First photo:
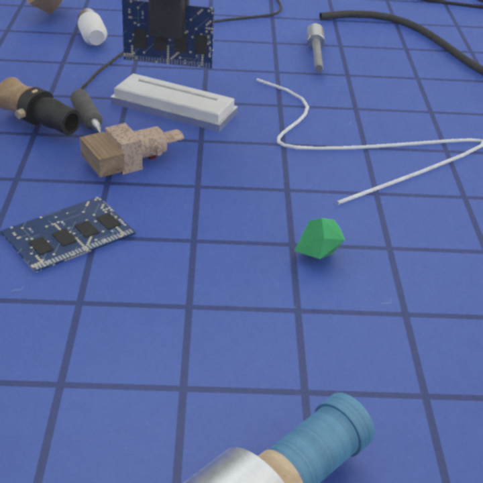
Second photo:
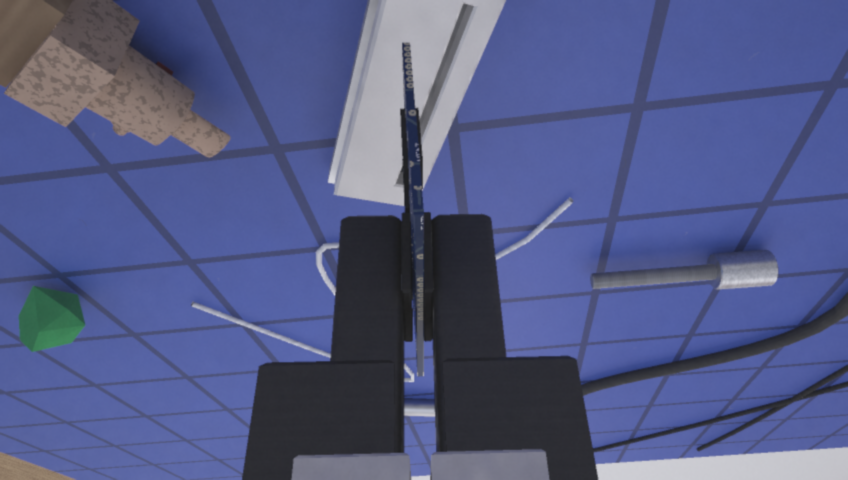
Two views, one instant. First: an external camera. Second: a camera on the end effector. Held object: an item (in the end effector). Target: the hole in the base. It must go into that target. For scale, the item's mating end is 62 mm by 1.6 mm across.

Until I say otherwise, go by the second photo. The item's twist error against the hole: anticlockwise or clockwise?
The twist error is anticlockwise.
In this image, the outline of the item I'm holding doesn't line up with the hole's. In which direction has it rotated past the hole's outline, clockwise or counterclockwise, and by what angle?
Counterclockwise, 16°.
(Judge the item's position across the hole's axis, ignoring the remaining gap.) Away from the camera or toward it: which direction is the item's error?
Toward the camera.
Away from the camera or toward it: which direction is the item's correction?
Away from the camera.
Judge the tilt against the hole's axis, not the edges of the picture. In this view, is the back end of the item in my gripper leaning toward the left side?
No
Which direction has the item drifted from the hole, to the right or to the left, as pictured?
It has drifted to the left.
